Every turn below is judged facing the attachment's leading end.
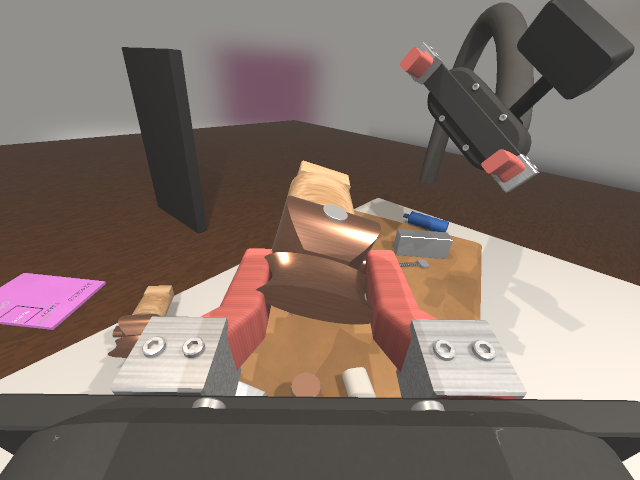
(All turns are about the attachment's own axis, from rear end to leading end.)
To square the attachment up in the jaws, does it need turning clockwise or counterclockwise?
clockwise

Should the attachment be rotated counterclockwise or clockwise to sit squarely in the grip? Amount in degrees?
clockwise, 18 degrees

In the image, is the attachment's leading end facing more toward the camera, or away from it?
away
